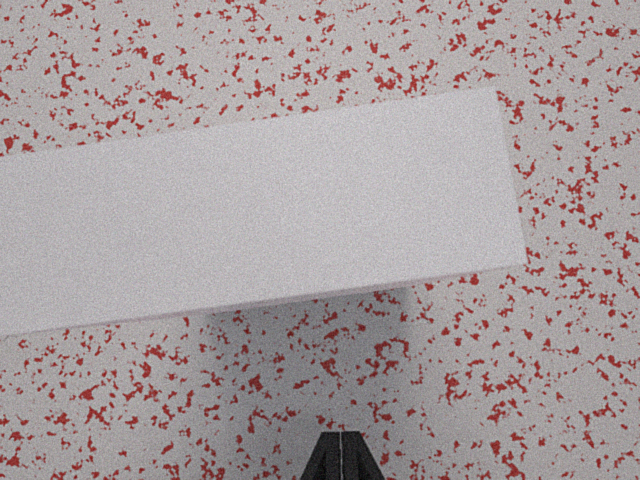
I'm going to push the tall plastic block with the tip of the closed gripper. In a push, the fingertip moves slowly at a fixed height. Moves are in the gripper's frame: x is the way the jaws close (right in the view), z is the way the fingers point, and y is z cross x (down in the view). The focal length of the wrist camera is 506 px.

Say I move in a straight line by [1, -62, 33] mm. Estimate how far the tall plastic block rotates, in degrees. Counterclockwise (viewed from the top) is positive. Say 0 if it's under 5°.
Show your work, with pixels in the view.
The push goes from [341, 448] to [338, 214].
In the view, it goes mostly up.
The center of mass is at [286, 250]. Projected to the push's height, it's at [298, 262].
The push's line passes right of the center of mass.
Pushing up, right of the center of mass, turns it counterclockwise.
Answer: 44
